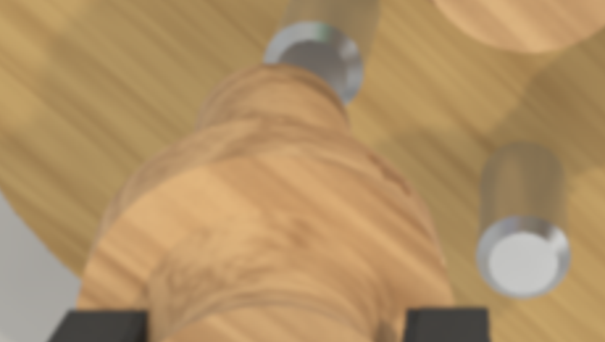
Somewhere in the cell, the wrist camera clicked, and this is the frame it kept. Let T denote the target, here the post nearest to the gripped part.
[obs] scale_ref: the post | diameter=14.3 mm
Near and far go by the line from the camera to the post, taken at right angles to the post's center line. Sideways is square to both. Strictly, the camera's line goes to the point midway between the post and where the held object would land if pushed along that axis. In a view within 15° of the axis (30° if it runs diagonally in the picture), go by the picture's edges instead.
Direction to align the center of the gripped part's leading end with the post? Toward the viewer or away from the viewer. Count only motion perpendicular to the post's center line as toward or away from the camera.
toward
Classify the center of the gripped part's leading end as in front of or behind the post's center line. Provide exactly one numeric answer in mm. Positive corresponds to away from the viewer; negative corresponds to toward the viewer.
1
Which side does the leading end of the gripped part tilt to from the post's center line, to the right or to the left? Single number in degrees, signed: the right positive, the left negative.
-7
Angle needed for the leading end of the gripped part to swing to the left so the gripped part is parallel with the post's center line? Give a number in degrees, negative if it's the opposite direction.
-7
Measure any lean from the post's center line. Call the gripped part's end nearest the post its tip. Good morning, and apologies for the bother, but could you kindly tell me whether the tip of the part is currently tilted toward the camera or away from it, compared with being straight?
Away
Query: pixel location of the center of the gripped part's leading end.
(273, 135)
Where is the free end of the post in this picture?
(311, 74)
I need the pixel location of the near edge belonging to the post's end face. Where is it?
(323, 42)
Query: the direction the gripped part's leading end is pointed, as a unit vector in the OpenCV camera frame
[-0.15, -0.36, 0.92]
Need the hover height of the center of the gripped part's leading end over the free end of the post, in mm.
20
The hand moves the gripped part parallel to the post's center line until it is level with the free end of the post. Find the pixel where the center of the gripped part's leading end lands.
(296, 78)
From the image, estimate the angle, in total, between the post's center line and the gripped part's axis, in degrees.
9
